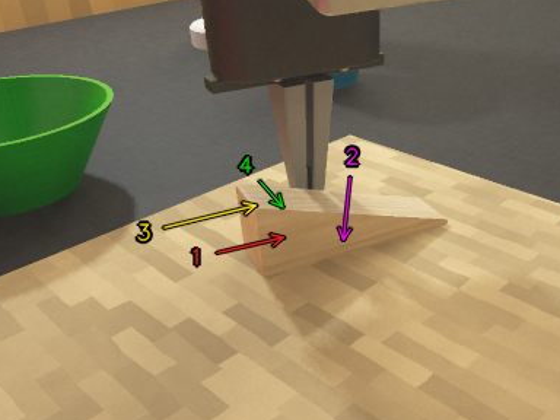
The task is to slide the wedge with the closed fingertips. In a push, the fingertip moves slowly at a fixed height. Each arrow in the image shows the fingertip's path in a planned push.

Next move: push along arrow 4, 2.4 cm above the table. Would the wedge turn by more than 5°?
Yes.
